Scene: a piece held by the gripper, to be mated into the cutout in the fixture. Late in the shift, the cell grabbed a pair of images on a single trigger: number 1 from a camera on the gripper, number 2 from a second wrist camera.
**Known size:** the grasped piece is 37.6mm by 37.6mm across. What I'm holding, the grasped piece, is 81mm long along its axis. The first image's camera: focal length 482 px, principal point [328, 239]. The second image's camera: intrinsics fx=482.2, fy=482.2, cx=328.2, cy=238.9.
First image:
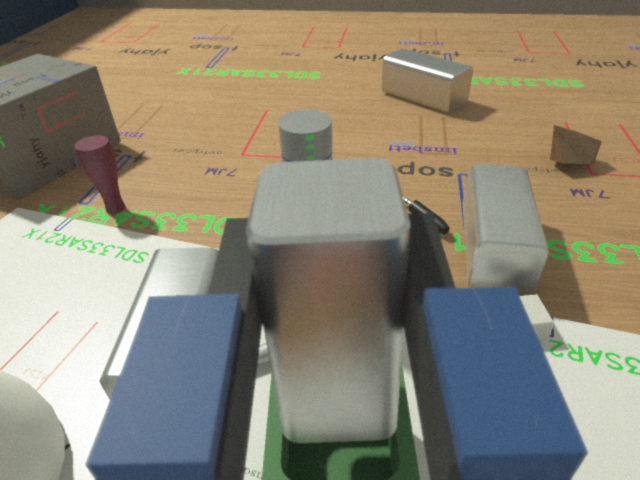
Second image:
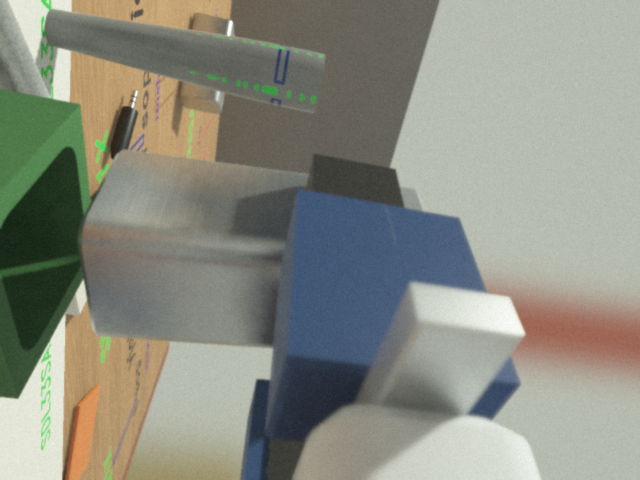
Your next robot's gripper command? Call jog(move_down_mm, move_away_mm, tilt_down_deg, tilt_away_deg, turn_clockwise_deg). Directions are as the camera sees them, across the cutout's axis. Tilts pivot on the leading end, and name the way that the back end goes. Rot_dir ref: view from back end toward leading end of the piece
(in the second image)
jog(3.5, -3.8, 3, -1, 0)
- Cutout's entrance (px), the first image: [338, 424]
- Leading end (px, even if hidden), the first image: [338, 393]
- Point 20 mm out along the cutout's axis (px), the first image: [338, 392]
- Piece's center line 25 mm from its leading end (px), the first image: [335, 344]
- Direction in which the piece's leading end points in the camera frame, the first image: [0.05, 0.80, 0.59]
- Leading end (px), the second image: [107, 240]
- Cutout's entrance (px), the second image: [50, 246]
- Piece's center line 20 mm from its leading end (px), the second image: [188, 249]
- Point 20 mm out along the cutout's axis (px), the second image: [135, 259]
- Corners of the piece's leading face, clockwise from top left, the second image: [120, 146], [129, 247], [93, 339], [75, 231]
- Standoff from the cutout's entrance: 11.6 mm
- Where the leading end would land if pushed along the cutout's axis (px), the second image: [59, 233]
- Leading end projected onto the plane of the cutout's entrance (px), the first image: [338, 411]
